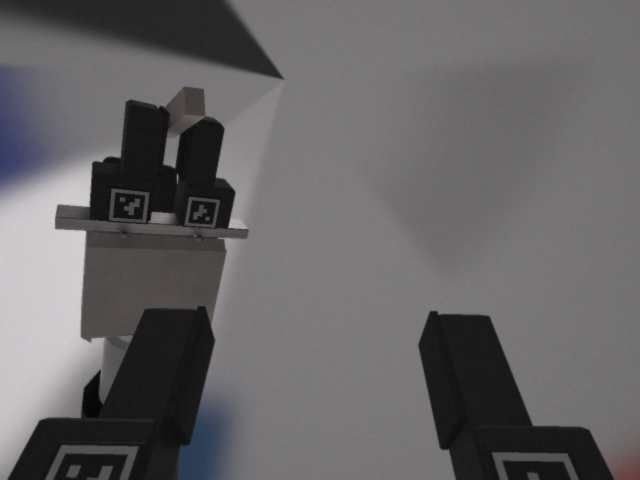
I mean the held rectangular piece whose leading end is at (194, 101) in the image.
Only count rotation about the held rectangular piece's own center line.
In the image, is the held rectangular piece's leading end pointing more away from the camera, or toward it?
toward

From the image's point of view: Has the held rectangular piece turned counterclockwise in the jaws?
yes

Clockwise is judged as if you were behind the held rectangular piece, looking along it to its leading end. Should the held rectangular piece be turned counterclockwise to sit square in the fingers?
yes
